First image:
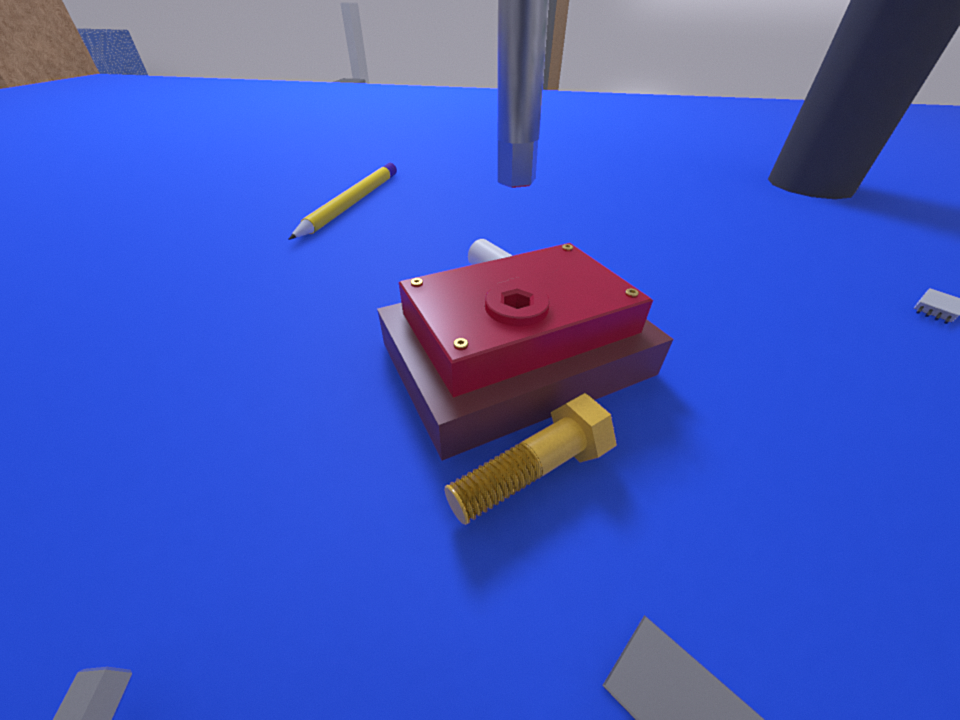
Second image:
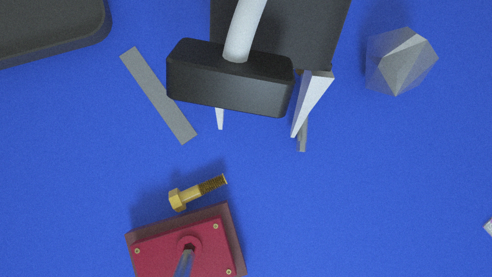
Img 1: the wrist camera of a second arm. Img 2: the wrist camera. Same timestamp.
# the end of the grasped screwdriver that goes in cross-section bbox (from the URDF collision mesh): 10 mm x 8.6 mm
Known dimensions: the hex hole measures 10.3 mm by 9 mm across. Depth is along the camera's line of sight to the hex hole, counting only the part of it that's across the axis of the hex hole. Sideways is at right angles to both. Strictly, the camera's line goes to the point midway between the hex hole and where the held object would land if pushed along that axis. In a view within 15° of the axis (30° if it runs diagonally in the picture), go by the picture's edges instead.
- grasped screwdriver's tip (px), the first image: (516, 182)
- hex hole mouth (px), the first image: (517, 298)
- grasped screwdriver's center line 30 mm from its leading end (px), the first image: (522, 27)
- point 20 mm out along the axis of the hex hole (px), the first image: (522, 242)
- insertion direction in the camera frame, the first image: [-0.01, 0.74, 0.67]
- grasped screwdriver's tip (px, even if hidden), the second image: (188, 255)
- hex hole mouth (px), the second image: (189, 249)
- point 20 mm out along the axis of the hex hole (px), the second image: (185, 257)
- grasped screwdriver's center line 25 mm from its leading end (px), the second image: (183, 270)
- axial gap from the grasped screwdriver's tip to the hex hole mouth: 40.2 mm
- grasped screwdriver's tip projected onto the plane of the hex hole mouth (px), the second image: (195, 238)
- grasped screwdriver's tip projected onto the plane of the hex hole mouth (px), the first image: (507, 313)
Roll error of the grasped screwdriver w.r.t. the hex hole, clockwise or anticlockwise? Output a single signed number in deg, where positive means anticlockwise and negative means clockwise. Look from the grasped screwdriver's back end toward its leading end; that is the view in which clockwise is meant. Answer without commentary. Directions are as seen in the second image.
-15
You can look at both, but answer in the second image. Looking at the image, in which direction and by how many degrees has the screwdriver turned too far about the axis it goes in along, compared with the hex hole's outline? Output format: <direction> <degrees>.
clockwise 15
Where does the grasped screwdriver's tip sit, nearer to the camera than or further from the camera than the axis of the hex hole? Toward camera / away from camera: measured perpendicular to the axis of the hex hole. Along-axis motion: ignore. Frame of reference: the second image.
nearer
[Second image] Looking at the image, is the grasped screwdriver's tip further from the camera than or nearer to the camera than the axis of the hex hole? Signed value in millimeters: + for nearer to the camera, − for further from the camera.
9.7
